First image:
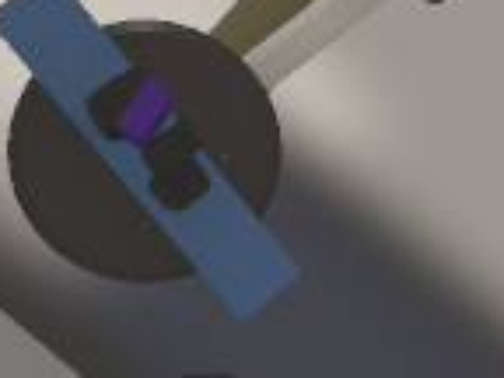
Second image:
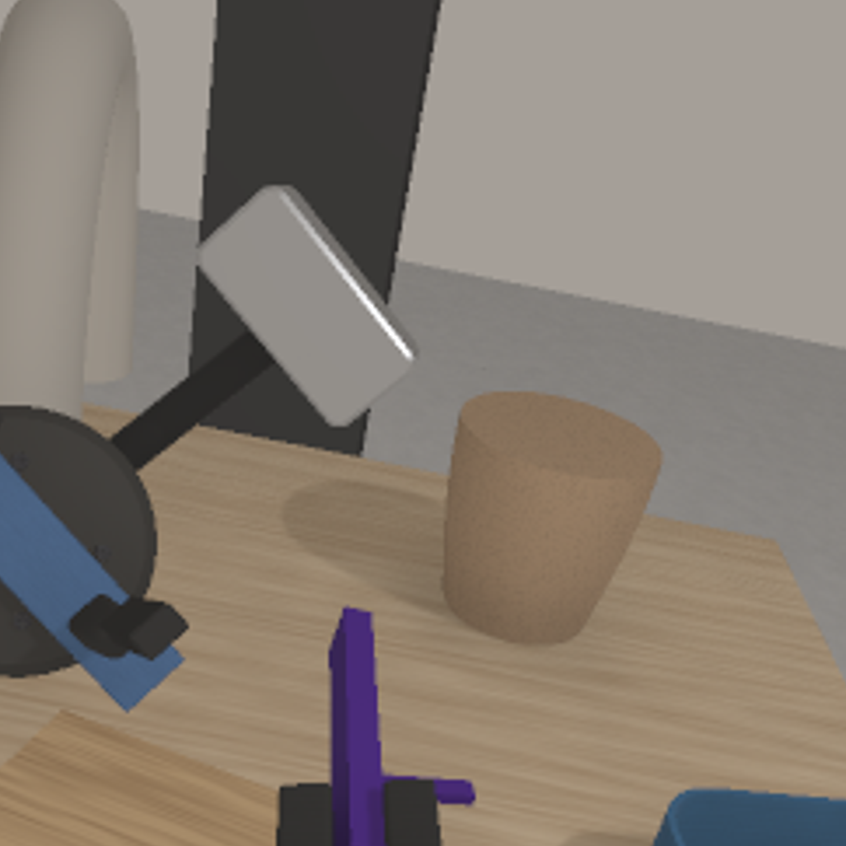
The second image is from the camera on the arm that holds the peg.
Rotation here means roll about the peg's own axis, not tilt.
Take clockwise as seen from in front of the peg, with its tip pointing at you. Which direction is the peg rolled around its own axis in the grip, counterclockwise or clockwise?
counterclockwise
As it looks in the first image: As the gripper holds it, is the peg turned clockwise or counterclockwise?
counterclockwise
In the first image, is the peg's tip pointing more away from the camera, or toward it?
toward
